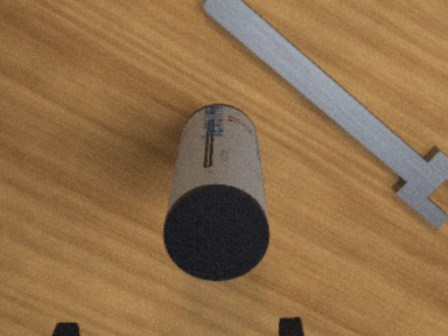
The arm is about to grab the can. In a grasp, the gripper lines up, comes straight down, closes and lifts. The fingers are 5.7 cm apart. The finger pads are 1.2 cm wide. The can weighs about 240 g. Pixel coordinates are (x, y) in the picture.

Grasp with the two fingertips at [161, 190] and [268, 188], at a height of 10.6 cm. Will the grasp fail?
No.
